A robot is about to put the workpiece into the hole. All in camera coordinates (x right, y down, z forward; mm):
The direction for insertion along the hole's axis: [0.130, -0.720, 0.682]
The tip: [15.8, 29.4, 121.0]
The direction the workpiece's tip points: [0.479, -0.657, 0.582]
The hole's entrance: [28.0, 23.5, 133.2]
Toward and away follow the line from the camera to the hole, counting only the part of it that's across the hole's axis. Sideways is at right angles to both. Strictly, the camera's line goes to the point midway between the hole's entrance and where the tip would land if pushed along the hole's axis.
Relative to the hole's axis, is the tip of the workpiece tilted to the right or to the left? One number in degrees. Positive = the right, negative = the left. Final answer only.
21
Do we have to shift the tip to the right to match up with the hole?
yes
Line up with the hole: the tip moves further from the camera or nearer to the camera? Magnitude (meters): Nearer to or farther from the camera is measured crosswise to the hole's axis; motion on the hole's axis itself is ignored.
0.0060 m further
